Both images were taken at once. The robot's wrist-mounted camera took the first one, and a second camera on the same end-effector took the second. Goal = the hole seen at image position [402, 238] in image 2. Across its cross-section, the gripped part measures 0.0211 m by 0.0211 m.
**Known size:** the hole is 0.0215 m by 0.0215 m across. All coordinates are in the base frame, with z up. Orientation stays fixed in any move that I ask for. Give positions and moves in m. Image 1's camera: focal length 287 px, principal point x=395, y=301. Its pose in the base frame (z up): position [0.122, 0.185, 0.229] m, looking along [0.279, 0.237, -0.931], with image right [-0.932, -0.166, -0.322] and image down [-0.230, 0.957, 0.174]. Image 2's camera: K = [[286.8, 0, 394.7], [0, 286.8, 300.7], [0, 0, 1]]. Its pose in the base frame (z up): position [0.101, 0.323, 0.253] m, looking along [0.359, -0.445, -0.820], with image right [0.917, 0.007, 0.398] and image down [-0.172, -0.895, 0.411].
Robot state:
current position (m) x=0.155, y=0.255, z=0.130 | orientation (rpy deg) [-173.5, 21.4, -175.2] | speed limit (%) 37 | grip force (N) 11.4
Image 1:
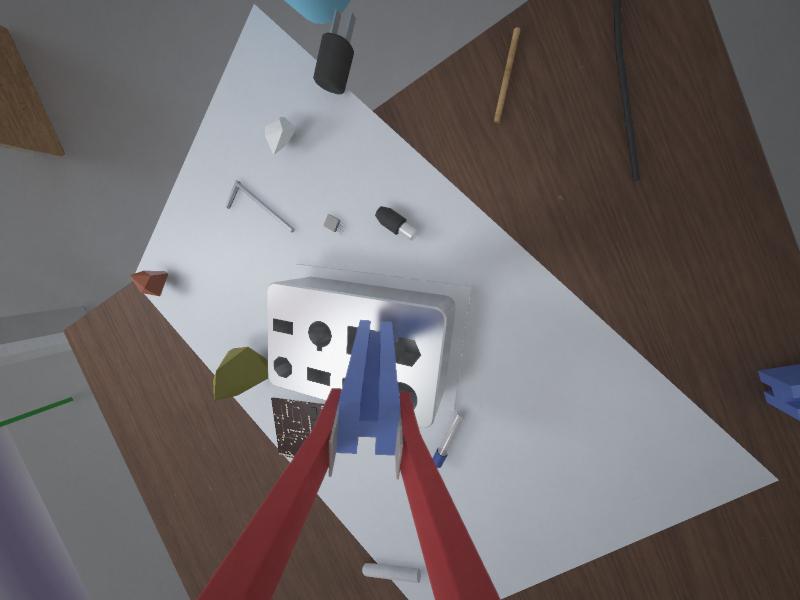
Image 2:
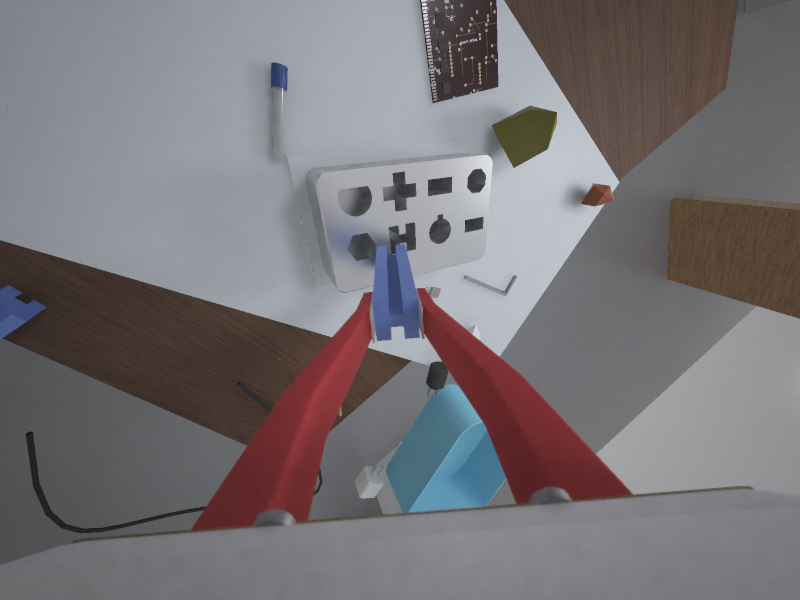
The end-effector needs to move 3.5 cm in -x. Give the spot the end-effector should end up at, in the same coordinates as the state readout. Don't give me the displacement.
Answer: x=0.120, y=0.255, z=0.130
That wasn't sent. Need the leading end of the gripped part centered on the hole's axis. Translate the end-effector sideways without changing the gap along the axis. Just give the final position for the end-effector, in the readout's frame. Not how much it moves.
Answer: x=0.168, y=0.267, z=0.130
